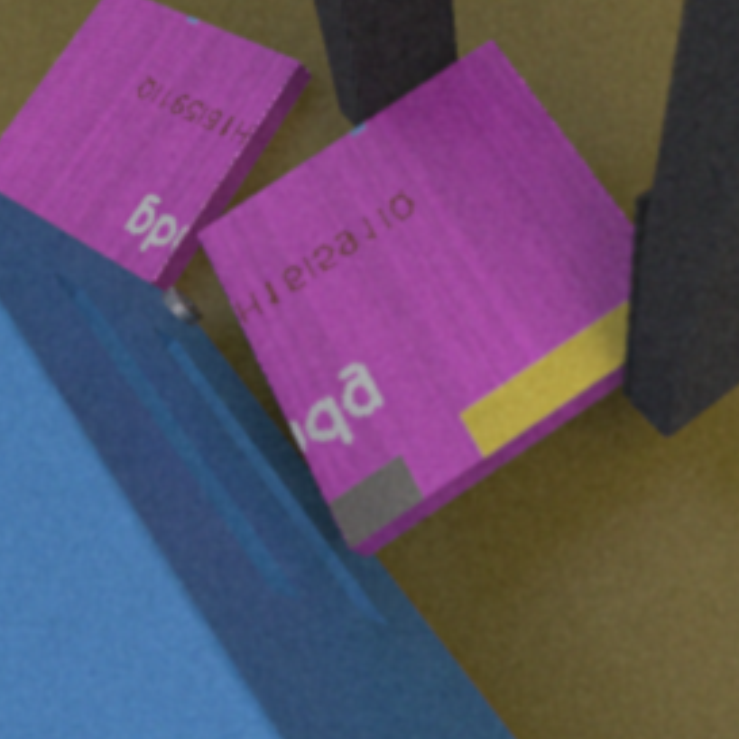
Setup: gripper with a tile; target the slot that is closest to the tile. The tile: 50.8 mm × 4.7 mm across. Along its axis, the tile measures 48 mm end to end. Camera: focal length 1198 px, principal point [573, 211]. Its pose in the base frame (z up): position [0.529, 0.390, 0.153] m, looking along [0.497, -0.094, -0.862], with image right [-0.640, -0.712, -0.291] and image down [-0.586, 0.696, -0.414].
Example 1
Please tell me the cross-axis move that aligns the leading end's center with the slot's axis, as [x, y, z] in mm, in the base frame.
[-5.1, 0.0, -3.2]

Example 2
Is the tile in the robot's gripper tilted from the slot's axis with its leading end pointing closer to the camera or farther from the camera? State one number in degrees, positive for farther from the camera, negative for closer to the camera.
3

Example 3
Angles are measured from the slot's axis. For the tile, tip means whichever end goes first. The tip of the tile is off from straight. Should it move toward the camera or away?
toward

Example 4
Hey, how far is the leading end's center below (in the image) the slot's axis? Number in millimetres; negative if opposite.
-6

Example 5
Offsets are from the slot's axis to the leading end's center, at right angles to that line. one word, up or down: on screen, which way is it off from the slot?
up

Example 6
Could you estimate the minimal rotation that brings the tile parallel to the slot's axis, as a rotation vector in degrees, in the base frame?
[-3, 0, 10]

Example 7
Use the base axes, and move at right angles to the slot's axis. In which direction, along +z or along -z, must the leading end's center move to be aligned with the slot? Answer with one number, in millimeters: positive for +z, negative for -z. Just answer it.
-3

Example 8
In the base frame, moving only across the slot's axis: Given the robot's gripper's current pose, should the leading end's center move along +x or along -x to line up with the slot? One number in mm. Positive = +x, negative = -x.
-5

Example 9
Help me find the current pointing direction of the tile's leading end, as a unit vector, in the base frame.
[0.18, 0.98, 0.06]

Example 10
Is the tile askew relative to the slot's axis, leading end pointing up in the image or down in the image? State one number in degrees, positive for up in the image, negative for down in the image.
10

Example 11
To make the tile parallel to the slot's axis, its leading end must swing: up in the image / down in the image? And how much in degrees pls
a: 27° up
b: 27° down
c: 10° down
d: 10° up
c

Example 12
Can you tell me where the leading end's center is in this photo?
[274, 384]

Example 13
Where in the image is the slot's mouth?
[260, 464]

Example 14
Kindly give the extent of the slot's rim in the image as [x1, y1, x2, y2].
[150, 325, 386, 623]

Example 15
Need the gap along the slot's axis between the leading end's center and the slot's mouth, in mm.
8 mm

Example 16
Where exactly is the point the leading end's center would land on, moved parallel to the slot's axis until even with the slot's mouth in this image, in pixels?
[226, 430]
